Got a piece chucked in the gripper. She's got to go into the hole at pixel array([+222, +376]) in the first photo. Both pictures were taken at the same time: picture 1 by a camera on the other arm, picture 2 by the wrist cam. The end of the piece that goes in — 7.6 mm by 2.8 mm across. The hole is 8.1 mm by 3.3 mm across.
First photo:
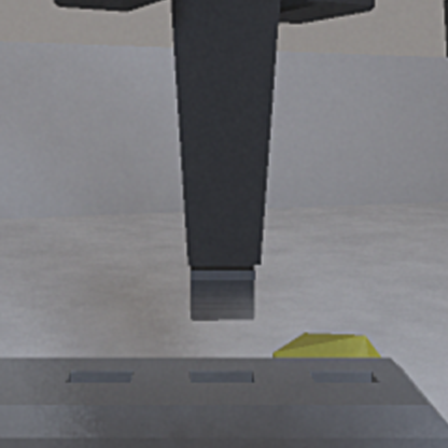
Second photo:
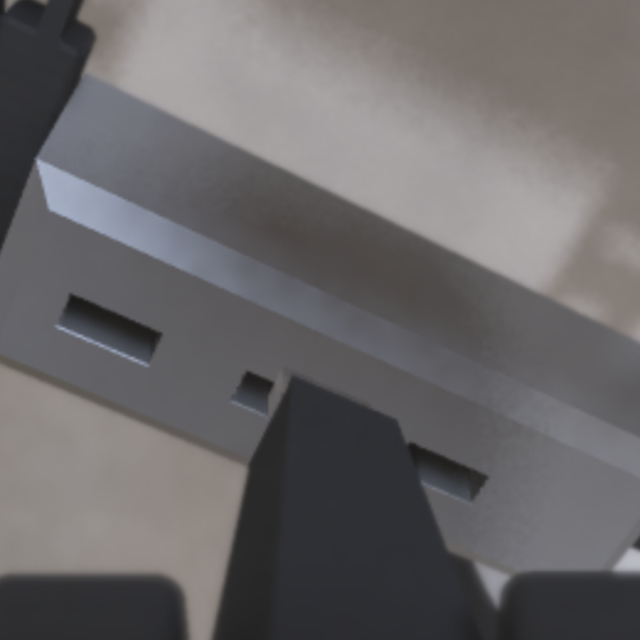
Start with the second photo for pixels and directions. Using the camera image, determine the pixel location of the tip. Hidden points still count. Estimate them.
(320,399)
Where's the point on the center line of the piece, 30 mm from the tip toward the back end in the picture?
(332,612)
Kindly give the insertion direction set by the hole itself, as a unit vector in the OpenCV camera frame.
[-0.01, -0.57, 0.82]
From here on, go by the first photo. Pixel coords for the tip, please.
(221,315)
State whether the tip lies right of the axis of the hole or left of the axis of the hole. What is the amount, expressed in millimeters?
0 mm
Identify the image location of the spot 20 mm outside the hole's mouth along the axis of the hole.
(221,219)
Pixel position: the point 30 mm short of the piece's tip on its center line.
(221,65)
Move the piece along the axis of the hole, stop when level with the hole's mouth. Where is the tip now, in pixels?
(222,402)
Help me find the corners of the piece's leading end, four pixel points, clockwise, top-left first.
(189,310), (252,310), (255,320), (190,321)
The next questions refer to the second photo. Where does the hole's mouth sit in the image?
(281,404)
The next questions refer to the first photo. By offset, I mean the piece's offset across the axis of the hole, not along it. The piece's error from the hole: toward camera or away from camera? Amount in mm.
Toward camera, 7 mm.
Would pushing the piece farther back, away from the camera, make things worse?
No
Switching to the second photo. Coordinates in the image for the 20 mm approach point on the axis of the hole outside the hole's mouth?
(268,539)
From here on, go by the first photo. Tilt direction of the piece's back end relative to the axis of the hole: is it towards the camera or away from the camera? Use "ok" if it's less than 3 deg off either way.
towards
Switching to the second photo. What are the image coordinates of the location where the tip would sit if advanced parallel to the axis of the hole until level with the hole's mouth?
(323,339)
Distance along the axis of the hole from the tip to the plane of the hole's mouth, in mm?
10 mm
